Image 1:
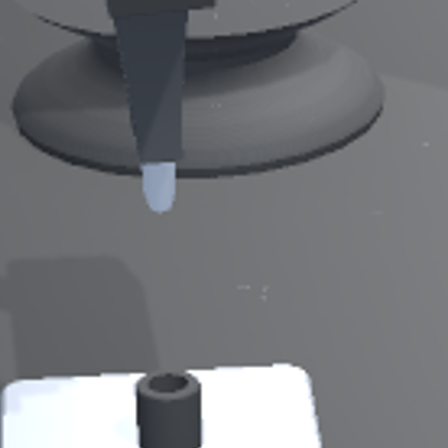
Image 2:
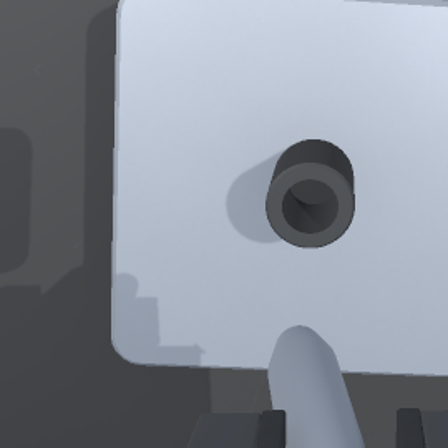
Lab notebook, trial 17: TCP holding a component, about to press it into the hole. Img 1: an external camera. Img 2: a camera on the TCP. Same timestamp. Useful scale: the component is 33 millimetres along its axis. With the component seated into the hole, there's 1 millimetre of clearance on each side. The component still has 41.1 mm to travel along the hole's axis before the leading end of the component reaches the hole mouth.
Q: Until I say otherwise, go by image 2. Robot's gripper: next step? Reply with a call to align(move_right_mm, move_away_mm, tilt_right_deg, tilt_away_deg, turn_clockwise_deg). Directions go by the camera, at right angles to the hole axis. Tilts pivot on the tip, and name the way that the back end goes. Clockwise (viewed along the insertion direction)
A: align(-0.4, 0.4, -11, 0, 0)
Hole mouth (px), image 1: (167, 383)
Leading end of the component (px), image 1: (160, 205)
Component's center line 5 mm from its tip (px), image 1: (159, 185)
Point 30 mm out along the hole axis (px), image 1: (161, 254)
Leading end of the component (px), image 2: (297, 346)
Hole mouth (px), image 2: (310, 206)
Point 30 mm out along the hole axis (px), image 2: (299, 297)
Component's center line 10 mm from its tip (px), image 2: (312, 407)
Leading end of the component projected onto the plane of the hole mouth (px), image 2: (313, 204)
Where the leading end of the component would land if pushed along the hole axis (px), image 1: (169, 384)
